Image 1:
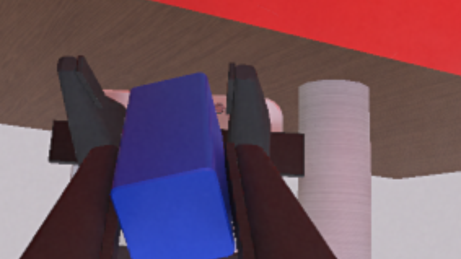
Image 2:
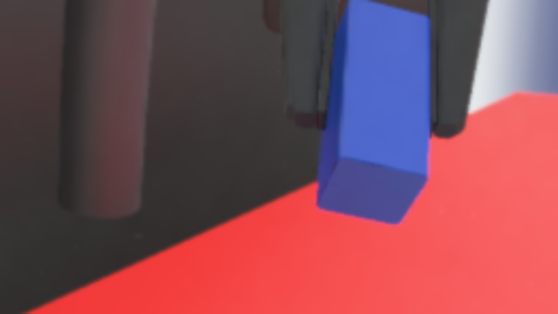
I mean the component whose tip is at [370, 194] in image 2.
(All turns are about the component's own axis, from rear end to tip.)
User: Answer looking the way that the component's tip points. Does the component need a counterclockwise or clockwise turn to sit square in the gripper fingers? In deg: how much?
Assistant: Clockwise, 13.8°
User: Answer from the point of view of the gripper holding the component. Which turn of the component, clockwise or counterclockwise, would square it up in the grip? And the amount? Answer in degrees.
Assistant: Clockwise, 13.8°
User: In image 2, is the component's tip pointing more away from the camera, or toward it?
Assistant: Toward
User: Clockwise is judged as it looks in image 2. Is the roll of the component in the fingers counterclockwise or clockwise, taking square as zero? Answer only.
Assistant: Clockwise
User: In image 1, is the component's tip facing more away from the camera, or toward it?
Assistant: Away
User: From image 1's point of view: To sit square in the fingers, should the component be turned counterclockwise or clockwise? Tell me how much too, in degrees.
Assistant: Clockwise, 13.8°
